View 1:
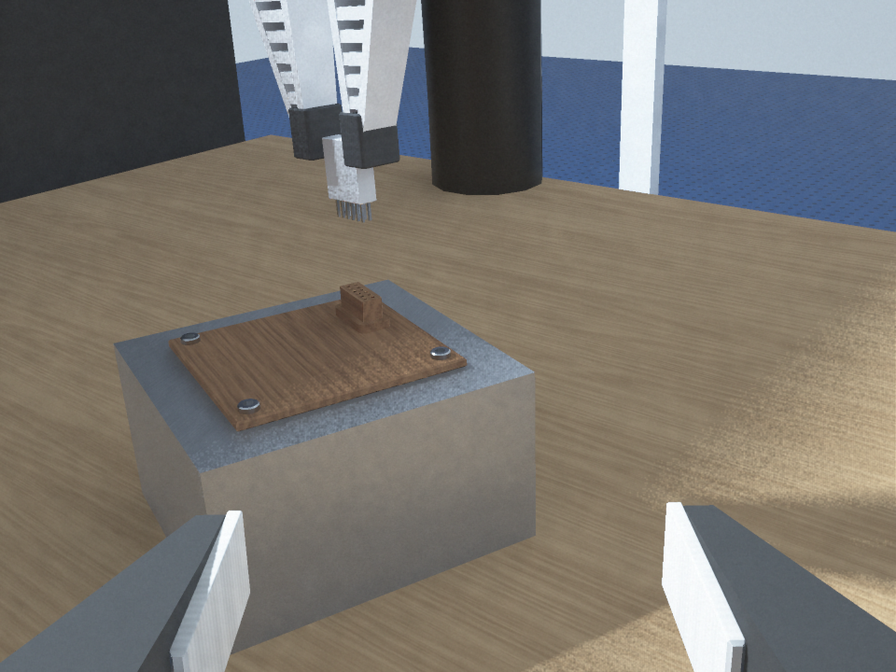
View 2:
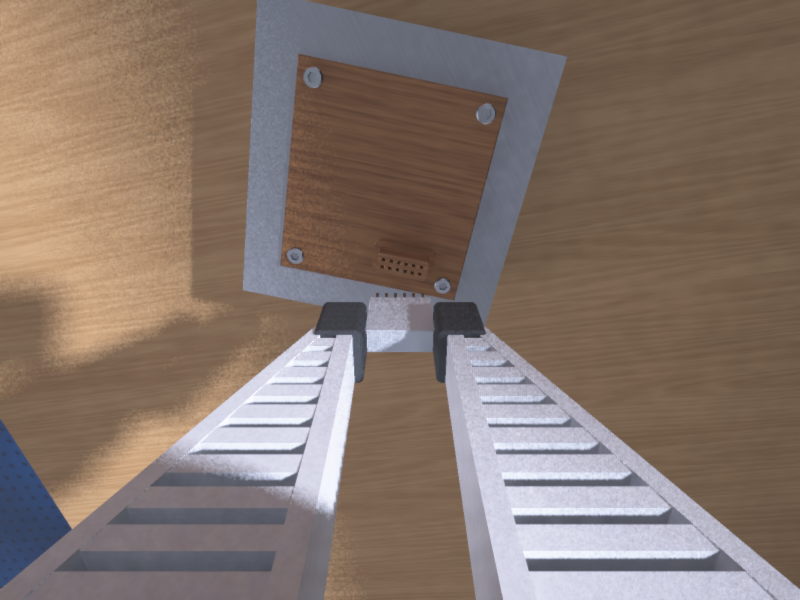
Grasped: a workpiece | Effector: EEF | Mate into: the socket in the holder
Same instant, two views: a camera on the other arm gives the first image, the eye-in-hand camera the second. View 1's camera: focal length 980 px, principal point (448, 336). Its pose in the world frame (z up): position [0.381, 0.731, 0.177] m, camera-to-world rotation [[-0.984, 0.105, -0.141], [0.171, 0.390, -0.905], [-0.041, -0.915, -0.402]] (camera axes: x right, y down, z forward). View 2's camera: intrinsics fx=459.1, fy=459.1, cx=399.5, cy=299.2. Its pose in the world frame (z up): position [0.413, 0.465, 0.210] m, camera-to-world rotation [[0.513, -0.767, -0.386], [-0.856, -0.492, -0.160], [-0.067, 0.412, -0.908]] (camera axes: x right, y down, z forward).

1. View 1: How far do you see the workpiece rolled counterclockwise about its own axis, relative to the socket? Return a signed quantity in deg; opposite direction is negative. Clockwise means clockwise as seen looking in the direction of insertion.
10.8
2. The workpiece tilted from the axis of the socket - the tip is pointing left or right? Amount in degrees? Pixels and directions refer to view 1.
1.4 degrees right
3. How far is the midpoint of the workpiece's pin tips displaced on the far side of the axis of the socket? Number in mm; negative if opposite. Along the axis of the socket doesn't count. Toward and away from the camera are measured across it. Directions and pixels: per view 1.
1
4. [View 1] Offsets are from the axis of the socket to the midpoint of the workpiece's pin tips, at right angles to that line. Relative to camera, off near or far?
Far
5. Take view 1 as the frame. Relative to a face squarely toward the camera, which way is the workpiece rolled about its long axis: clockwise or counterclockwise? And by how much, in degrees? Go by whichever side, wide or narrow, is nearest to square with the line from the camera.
34.0 degrees counterclockwise
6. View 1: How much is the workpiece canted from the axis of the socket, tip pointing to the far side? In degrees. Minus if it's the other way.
-3.7
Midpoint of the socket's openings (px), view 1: (360, 291)
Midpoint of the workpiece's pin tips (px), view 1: (354, 218)
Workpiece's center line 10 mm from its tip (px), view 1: (350, 185)
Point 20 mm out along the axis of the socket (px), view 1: (355, 230)
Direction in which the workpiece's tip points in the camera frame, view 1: [0.07, 0.94, 0.34]
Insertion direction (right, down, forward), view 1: [0.04, 0.91, 0.40]
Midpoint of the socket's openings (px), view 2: (401, 267)
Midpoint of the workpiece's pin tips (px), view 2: (399, 298)
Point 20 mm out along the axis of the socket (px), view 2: (397, 291)
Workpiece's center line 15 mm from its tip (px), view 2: (399, 323)
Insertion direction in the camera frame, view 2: [0.07, -0.41, 0.91]
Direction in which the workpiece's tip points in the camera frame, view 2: [0.00, -0.43, 0.90]
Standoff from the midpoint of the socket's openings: 23 mm
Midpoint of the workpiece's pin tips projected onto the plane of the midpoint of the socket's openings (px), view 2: (404, 269)
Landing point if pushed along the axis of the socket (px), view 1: (360, 290)
